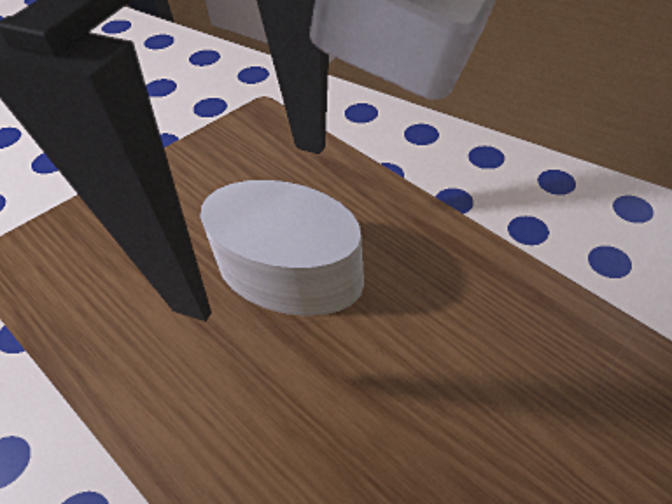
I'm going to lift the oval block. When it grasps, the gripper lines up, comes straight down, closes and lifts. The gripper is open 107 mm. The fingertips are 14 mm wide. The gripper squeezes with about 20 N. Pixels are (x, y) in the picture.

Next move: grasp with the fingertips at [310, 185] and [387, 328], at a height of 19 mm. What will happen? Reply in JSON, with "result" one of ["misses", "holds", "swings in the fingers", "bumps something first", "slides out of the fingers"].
{"result": "slides out of the fingers"}
